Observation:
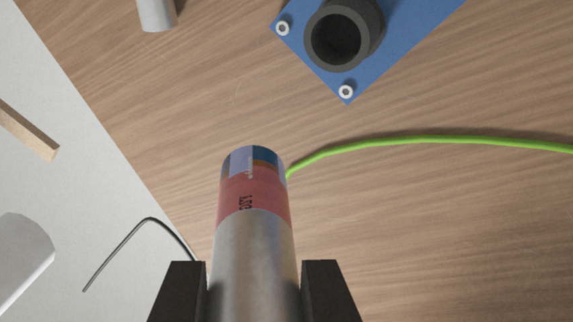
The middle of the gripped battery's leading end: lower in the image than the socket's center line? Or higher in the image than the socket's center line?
Lower
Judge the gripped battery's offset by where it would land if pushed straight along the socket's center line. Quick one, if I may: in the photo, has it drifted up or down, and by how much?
Down, 17 mm
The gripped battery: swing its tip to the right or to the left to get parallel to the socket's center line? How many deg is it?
Right, 24°
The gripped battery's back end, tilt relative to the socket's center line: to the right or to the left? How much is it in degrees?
Right, 24°
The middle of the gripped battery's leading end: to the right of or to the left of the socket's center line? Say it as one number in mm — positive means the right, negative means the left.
-1
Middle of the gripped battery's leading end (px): (252, 172)
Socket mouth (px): (335, 40)
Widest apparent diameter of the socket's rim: 52 px
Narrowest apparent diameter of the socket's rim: 50 px
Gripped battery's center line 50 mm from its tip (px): (254, 304)
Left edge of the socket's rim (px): (310, 37)
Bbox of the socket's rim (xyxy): [310, 13, 361, 65]
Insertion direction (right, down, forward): [0.41, -0.48, 0.78]
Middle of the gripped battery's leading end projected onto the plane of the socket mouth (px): (330, 80)
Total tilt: 25°
